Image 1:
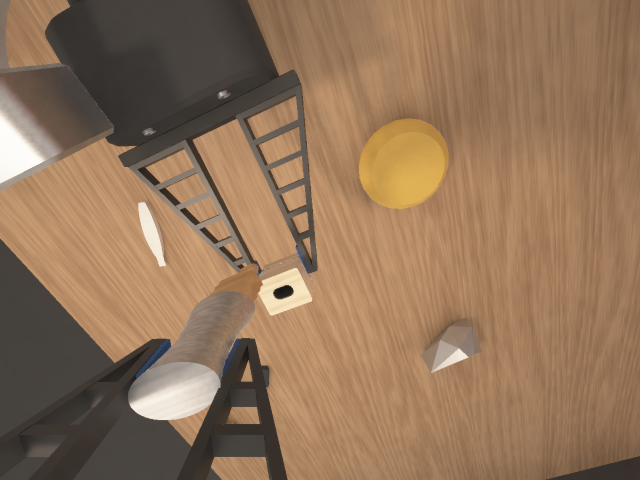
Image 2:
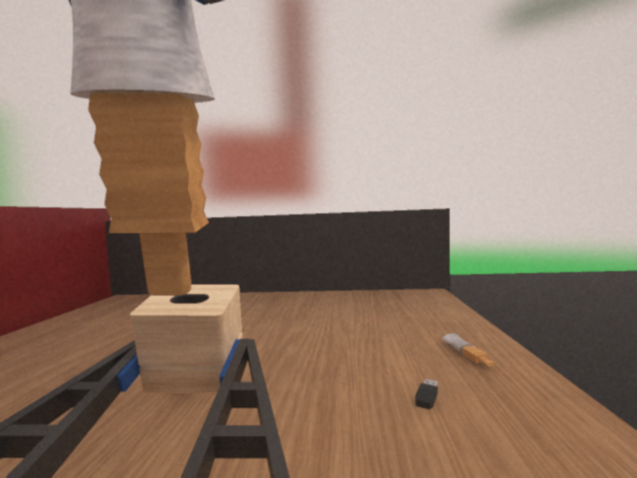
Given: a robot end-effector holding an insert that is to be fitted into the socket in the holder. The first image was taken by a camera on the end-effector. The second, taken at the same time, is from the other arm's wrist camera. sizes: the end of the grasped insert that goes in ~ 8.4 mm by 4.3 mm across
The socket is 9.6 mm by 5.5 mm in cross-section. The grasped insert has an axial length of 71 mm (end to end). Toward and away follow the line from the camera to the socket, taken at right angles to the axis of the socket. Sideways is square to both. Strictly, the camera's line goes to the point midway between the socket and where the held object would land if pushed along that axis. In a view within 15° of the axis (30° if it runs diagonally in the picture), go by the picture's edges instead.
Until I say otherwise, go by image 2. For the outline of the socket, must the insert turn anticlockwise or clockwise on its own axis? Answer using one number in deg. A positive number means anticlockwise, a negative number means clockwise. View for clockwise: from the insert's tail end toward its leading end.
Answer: -2
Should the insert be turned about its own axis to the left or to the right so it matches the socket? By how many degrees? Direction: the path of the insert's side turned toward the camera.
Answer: left, 2°
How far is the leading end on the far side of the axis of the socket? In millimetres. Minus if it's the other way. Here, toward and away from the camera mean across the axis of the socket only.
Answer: -20.4
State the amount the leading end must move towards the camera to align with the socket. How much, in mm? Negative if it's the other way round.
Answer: -20.4
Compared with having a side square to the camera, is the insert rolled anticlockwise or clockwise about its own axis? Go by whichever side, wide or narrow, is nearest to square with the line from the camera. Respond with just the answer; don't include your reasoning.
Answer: clockwise
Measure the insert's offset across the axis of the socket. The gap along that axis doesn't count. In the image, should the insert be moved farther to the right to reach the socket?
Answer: Yes
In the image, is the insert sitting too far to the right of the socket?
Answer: No
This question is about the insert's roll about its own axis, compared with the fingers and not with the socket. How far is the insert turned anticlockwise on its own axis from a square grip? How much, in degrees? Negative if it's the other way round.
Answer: 25
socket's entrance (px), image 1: x=283, y=292
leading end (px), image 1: x=249, y=269
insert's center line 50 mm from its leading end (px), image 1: x=207, y=337
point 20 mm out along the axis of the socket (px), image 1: x=276, y=314
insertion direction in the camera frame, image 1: [0.04, -0.31, 0.95]
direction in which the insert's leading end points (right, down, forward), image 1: [0.04, -0.31, 0.95]
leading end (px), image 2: x=170, y=291
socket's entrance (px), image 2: x=189, y=298
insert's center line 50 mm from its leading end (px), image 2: x=134, y=12
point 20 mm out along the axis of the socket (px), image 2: x=181, y=227
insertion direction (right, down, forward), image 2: [0.00, 0.97, 0.26]
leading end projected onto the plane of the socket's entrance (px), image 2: x=176, y=339
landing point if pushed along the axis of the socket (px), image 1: x=255, y=260
